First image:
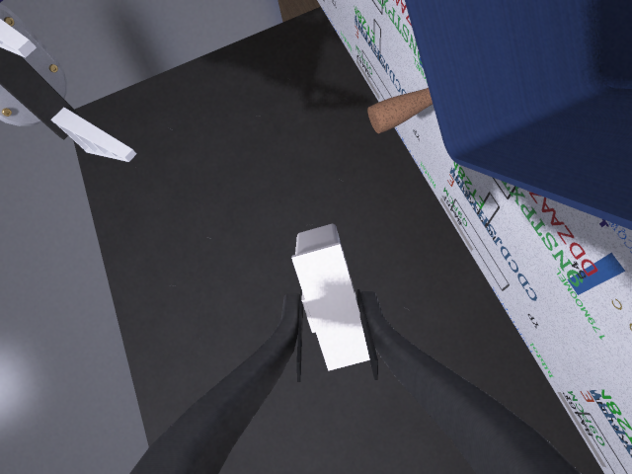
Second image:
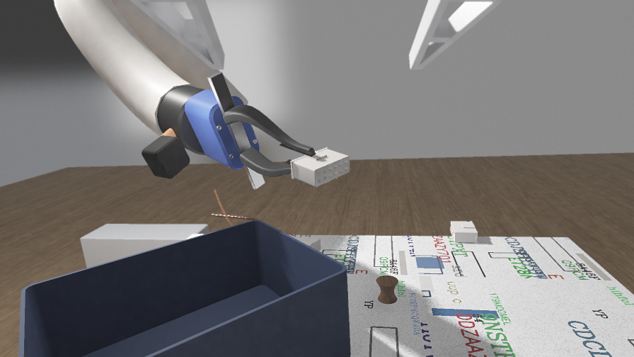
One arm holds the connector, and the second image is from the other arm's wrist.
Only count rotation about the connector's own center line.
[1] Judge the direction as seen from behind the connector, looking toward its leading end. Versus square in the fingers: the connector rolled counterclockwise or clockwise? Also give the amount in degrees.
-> 15 degrees counterclockwise
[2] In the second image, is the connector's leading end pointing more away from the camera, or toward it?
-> Toward
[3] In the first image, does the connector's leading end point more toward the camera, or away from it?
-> Away
